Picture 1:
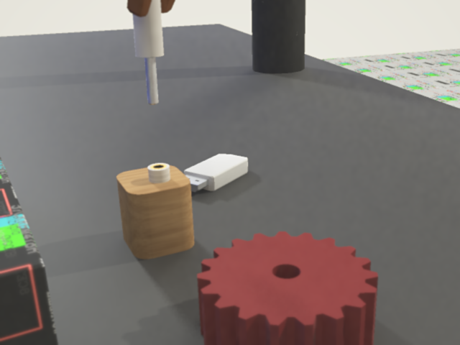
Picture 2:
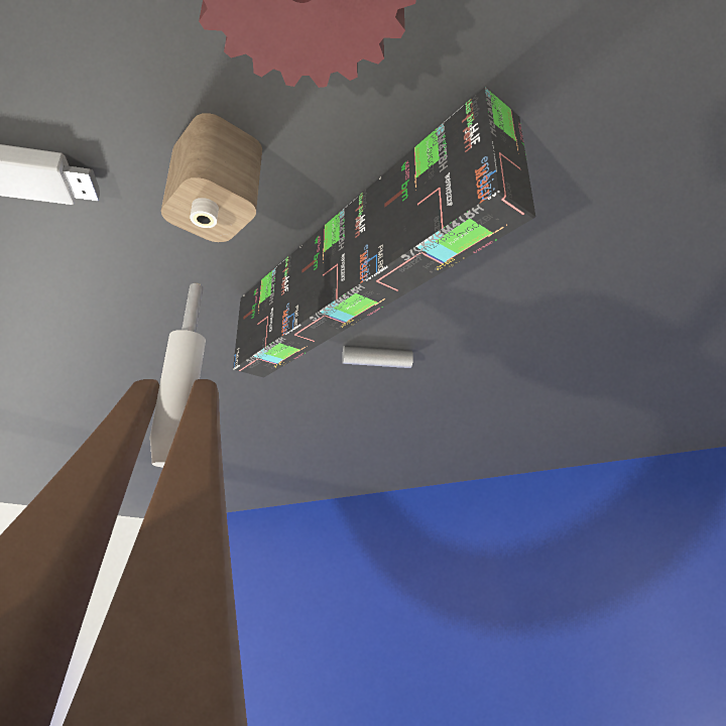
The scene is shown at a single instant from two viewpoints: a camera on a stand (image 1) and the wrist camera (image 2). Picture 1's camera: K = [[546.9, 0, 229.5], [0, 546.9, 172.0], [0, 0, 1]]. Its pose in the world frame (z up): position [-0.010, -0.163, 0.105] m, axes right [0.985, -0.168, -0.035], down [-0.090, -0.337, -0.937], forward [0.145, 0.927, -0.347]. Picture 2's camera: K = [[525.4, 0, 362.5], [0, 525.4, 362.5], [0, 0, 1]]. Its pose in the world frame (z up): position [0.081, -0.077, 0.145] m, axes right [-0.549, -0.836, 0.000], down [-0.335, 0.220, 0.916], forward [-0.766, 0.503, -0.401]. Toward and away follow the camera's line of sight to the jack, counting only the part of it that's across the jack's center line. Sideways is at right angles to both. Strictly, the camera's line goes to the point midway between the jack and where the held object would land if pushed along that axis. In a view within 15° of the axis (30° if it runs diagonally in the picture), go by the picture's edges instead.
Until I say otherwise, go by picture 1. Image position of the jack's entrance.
(158, 166)

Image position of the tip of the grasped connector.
(153, 104)

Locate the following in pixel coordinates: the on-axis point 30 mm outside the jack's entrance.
(152, 91)

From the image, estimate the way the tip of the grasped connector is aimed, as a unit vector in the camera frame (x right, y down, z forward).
[0.02, 0.94, 0.33]

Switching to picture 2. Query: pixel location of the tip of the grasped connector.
(196, 285)

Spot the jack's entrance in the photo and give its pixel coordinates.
(203, 219)

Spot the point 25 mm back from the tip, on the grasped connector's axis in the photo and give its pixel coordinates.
(183, 359)

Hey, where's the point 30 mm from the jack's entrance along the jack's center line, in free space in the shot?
(191, 299)

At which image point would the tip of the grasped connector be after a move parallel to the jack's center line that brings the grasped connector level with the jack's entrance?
(206, 218)

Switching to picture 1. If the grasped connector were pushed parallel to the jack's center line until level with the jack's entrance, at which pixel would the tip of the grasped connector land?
(158, 168)

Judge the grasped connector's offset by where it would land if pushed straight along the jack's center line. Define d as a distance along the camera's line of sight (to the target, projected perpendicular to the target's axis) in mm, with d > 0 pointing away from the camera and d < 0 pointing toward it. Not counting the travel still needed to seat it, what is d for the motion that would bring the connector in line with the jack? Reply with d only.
1.6

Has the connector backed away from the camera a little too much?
No
